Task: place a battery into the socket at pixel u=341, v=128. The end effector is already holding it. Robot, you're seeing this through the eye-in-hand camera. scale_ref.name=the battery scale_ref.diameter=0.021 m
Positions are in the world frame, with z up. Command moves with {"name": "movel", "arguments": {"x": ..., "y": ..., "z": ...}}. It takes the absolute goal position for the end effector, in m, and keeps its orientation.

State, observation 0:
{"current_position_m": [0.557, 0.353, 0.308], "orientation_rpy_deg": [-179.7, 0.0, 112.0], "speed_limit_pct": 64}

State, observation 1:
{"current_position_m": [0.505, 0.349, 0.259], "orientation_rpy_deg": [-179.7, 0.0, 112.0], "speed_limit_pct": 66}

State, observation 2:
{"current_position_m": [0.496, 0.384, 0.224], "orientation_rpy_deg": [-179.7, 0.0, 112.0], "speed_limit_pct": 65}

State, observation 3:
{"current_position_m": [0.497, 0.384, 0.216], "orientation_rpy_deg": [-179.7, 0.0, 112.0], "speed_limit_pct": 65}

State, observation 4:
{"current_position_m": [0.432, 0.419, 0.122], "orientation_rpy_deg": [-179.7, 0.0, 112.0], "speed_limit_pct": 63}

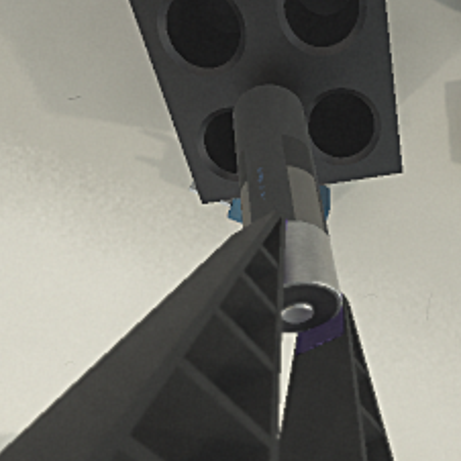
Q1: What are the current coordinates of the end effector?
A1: [0.432, 0.419, 0.122]
